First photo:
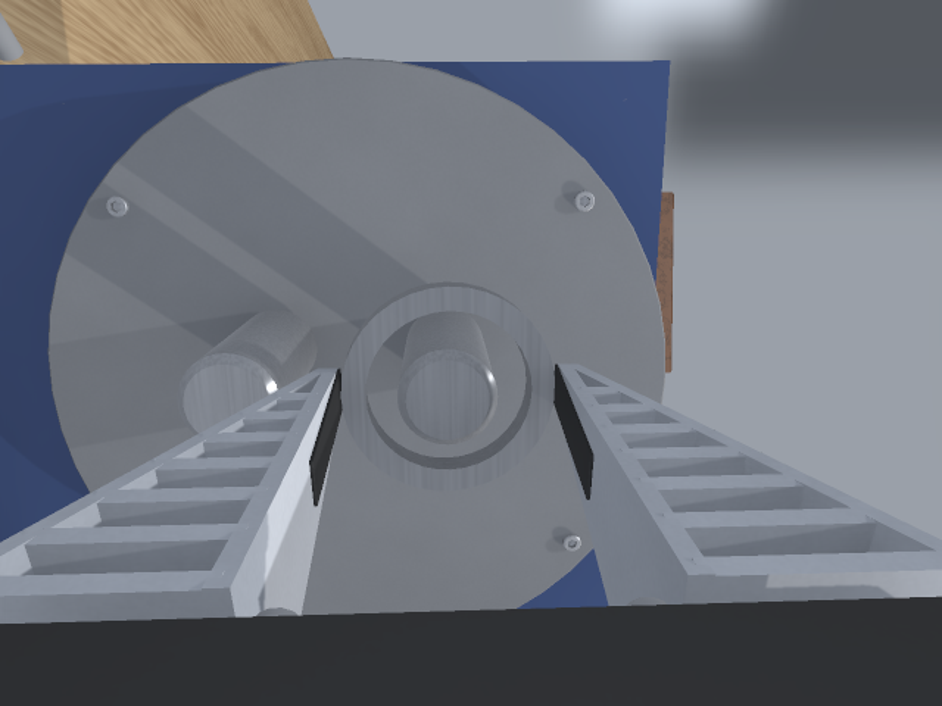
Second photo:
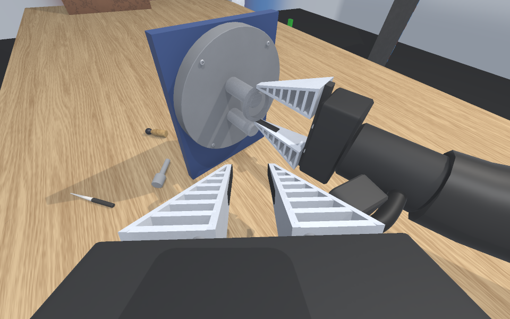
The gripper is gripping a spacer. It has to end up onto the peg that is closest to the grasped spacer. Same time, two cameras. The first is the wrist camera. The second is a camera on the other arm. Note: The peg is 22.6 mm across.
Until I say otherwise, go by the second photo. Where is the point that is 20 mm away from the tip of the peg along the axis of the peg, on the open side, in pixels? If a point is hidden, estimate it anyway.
(268, 107)
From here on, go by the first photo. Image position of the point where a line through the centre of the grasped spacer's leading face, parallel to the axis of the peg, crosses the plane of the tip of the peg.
(446, 378)
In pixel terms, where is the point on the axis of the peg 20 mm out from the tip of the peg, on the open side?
(449, 435)
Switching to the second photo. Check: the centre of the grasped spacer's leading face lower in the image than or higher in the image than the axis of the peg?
lower
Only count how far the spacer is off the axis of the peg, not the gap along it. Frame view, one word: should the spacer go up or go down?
up
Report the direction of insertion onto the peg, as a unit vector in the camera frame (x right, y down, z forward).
[-0.68, -0.56, 0.47]
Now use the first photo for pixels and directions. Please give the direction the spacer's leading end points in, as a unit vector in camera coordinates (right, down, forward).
[-0.10, -0.25, 0.96]
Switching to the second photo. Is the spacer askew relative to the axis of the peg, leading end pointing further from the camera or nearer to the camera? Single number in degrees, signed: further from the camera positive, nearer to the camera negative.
2.6
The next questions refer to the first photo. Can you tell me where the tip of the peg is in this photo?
(447, 400)
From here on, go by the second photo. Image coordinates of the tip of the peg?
(256, 100)
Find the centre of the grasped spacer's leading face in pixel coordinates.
(255, 103)
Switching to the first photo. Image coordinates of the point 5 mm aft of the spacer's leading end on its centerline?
(449, 391)
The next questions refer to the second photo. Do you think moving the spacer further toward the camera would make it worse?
Yes
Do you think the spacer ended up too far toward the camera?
Yes
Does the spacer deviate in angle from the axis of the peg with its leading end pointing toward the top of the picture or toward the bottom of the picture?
down
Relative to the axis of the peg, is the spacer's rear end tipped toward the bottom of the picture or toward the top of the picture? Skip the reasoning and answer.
up
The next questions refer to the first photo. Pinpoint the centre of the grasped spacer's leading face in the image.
(447, 383)
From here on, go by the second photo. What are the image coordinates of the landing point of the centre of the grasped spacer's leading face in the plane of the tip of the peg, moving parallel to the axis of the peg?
(253, 101)
